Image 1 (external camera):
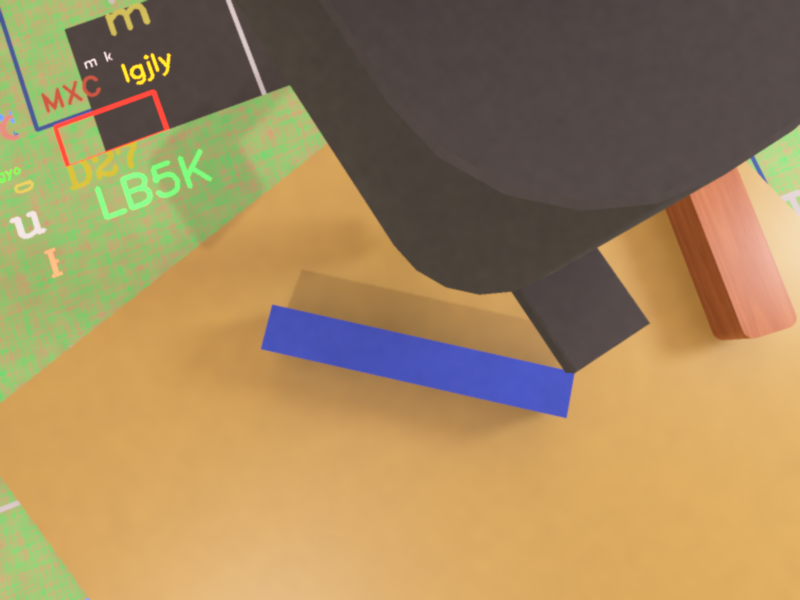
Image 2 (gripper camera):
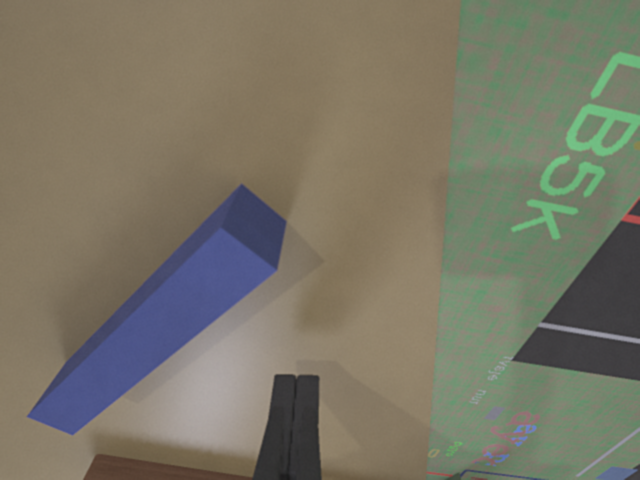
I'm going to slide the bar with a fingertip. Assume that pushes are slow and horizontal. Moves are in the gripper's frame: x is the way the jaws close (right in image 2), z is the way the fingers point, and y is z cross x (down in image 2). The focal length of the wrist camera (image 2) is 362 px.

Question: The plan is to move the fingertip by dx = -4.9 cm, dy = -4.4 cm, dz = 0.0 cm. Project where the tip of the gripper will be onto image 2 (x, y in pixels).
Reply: (137, 296)

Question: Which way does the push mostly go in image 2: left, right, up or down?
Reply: left

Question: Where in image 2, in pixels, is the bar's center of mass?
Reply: (144, 327)

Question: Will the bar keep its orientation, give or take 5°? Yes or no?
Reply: No
